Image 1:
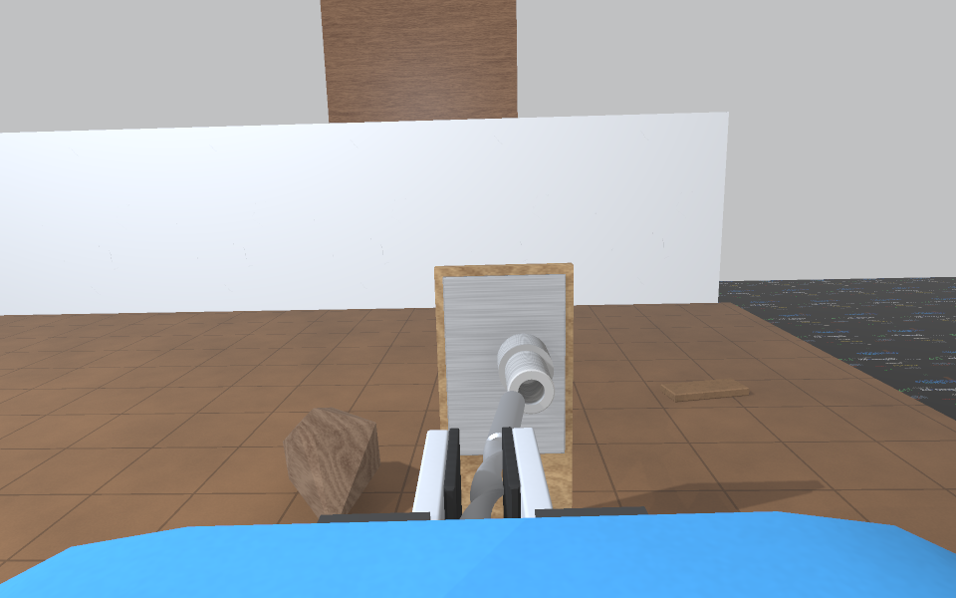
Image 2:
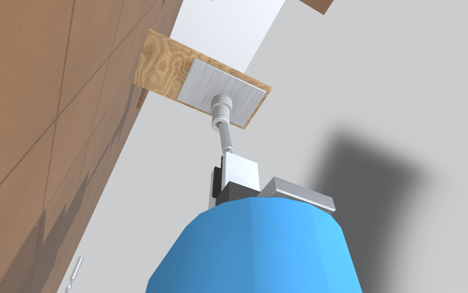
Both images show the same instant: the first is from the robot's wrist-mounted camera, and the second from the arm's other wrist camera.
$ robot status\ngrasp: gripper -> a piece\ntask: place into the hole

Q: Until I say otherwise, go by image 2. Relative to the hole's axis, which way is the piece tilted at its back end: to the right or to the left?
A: Right
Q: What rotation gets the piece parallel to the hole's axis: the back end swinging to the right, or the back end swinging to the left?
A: Left
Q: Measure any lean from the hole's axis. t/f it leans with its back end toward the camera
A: true
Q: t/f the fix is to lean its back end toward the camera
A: false
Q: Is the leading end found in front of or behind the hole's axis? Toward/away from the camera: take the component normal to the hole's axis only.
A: In front
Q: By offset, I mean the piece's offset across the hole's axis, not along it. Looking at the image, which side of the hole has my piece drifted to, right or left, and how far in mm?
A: Right, 2.2 mm
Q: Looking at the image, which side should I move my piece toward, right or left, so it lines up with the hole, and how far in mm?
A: Left, 2.2 mm
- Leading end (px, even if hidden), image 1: (512, 402)
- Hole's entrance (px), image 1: (531, 392)
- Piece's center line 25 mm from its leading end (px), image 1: (503, 437)
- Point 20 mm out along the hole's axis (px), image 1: (538, 420)
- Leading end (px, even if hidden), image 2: (223, 125)
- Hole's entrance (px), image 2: (220, 125)
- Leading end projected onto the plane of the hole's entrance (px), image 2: (223, 120)
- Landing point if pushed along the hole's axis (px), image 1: (511, 392)
